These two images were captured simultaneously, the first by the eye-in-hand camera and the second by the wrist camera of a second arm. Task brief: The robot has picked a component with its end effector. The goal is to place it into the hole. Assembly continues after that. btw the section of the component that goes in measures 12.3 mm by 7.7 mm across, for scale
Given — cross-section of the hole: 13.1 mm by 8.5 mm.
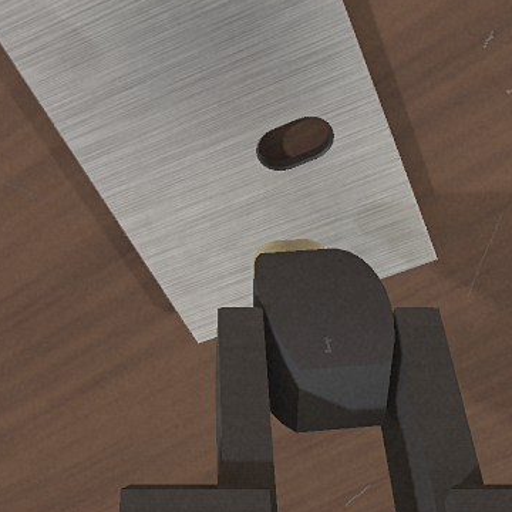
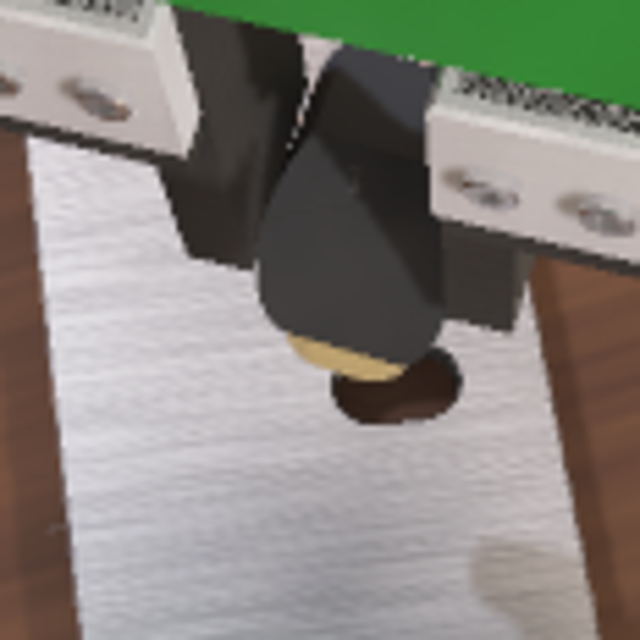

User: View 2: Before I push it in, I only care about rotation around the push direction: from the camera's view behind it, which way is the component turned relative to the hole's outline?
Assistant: Clockwise

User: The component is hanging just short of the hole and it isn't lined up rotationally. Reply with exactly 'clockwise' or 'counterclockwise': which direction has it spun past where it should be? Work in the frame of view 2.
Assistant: clockwise

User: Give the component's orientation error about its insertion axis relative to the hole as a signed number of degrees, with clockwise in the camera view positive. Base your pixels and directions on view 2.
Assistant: 24°

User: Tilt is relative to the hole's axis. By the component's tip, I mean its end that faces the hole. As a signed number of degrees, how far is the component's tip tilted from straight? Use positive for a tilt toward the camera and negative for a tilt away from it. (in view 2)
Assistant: +8°

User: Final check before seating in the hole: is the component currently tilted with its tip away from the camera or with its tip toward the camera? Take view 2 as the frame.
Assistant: It is tilted with its tip 8° toward the camera.

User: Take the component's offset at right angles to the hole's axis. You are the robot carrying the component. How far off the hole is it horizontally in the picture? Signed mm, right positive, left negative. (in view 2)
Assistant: -5 mm

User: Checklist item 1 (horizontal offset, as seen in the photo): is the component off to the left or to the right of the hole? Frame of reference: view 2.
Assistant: Left

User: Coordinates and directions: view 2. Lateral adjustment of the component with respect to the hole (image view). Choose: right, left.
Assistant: Right

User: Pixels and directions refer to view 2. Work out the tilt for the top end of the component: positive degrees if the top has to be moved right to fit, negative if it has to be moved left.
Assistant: -5°

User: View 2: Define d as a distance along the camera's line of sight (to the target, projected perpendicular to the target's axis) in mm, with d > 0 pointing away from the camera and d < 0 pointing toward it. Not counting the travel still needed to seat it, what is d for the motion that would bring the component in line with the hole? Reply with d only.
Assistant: 7
